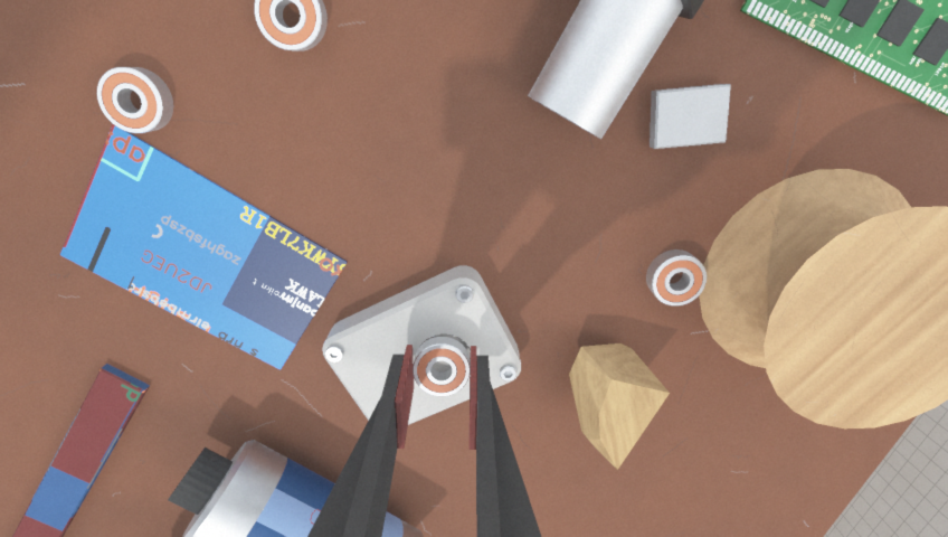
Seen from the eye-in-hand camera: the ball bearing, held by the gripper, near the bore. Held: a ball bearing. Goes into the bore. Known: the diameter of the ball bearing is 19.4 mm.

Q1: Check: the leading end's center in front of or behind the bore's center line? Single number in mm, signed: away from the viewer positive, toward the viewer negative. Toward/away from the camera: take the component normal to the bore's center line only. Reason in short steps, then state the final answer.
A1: Leading end at (442, 362), bore at (444, 359)
Gap along the axis ≈ 5.4 mm
Pushed straight in, it lands at (442, 354)
Its miss has a component of 4.7 px toward the viewer
Scale that way ≈ 2.41 px/mm
Offset = 4.7 / 2.41 = 2.0 mm
So: -2.0
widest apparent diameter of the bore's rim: 54 px
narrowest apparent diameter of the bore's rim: 47 px
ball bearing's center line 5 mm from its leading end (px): (441, 368)
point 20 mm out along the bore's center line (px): (441, 391)
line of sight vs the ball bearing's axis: 25 deg
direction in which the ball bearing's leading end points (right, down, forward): [-0.03, -0.26, 0.97]
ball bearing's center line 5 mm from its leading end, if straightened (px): (441, 370)
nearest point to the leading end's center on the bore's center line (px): (443, 367)
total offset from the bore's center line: 2.1 mm
